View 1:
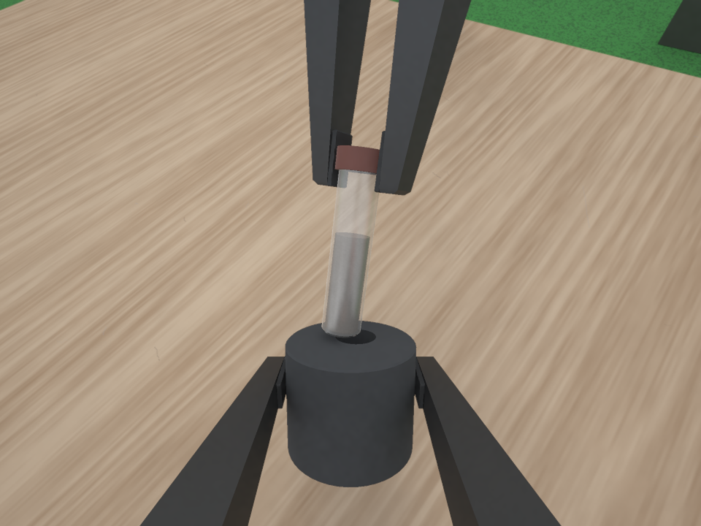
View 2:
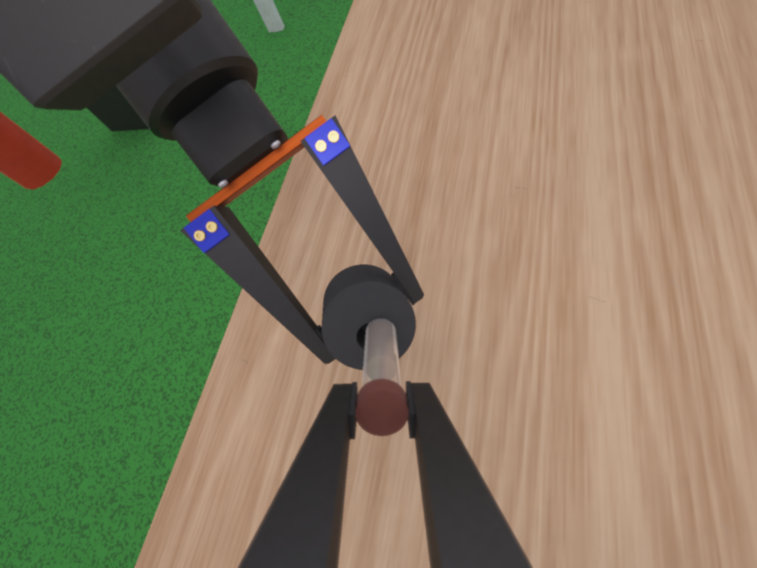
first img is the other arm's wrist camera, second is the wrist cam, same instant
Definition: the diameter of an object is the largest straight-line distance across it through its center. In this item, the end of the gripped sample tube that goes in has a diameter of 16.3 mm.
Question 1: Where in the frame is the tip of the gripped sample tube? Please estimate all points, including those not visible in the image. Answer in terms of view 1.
(340, 330)
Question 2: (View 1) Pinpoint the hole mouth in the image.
(355, 336)
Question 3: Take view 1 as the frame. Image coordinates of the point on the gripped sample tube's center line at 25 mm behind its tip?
(348, 272)
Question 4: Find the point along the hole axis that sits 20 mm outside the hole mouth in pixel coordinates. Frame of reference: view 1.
(356, 290)
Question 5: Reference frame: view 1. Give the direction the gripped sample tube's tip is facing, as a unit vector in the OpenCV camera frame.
[-0.12, 0.97, 0.21]
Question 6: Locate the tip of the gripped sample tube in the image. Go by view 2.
(380, 331)
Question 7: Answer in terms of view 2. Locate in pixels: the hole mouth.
(371, 336)
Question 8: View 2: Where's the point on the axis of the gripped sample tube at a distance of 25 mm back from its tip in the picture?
(381, 353)
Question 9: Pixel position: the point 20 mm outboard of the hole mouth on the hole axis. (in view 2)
(375, 352)
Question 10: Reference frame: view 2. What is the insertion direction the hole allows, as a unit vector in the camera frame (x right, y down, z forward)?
[-0.12, -0.26, 0.96]
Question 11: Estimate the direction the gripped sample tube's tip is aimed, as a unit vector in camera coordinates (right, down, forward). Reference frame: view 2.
[0.00, -0.30, 0.95]
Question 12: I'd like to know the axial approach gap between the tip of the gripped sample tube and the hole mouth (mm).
2.8
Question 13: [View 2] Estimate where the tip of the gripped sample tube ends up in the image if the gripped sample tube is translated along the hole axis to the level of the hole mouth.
(380, 329)
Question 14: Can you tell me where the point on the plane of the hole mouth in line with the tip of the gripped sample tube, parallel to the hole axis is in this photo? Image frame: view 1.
(340, 336)
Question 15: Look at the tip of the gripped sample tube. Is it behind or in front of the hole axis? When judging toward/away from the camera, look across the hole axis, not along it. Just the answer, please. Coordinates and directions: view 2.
In front
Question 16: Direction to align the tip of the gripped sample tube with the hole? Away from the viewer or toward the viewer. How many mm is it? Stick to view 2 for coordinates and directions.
2.6 mm away
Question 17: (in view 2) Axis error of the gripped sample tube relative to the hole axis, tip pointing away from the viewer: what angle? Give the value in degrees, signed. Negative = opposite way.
0
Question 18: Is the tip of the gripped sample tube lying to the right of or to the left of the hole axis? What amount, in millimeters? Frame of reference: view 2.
5.7 mm right
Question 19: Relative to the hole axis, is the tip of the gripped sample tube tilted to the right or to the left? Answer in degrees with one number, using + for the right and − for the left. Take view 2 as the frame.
+7
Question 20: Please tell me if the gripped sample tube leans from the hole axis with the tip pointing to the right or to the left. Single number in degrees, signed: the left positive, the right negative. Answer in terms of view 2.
-7
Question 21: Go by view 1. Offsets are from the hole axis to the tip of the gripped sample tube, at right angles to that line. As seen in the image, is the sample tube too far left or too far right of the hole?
Too far left
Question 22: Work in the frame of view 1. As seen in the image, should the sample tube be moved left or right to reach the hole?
Right
